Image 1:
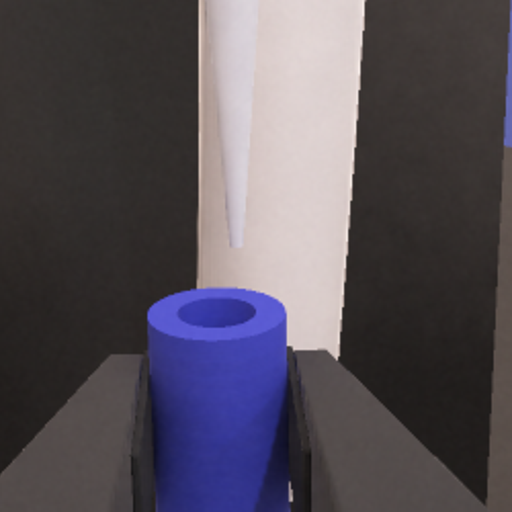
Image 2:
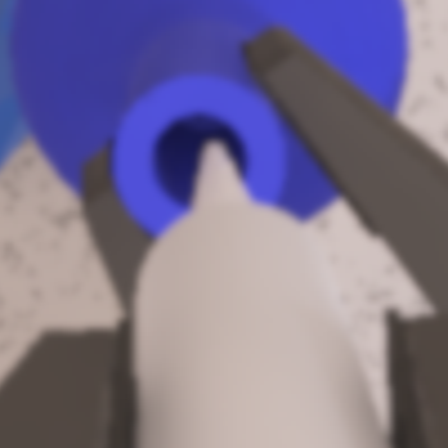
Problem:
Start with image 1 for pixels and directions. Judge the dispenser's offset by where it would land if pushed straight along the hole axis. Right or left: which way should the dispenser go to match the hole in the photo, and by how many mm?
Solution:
Left, 2 mm
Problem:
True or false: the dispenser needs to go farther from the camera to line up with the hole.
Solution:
False
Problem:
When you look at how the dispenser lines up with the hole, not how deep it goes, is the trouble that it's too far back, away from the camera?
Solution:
Yes
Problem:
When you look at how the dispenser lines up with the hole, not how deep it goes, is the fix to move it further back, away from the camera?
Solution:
No
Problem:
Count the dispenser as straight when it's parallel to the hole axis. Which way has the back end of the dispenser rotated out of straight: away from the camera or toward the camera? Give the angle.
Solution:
Toward the camera, 3°
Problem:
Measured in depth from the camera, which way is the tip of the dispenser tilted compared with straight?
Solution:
Away from the camera
